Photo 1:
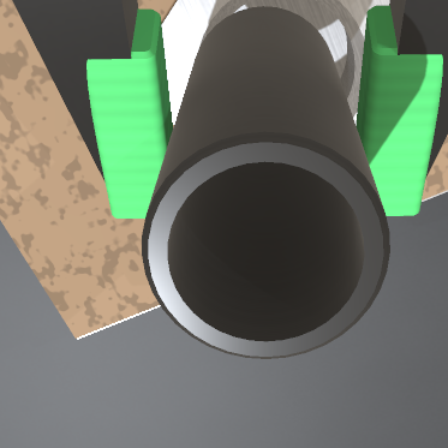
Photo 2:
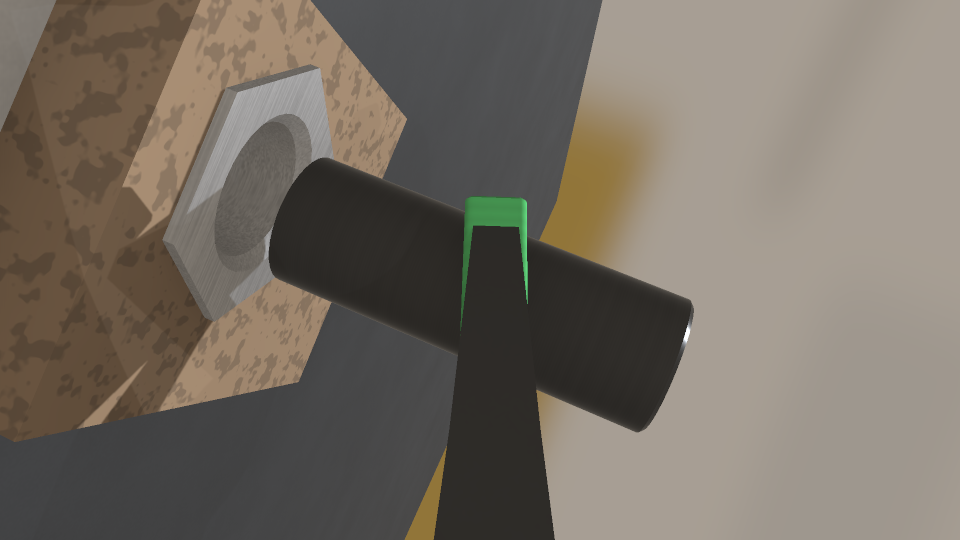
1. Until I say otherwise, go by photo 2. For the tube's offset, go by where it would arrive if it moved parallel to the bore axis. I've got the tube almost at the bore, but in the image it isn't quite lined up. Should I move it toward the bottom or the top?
top

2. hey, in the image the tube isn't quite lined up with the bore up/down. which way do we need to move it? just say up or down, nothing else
up

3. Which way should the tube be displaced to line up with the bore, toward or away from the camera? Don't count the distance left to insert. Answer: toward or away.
toward

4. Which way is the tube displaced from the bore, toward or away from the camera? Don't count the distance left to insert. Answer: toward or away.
away
